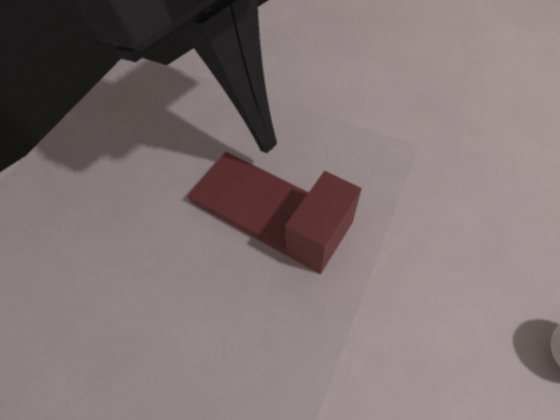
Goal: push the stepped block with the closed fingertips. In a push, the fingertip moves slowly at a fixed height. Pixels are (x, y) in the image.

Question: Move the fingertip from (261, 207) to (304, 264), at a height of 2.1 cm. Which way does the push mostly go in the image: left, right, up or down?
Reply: down

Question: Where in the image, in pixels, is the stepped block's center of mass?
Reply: (292, 213)

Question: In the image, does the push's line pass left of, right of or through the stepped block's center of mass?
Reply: Left of it

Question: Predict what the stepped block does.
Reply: It slides, and turns counterclockwise by about 20° (seen from above).
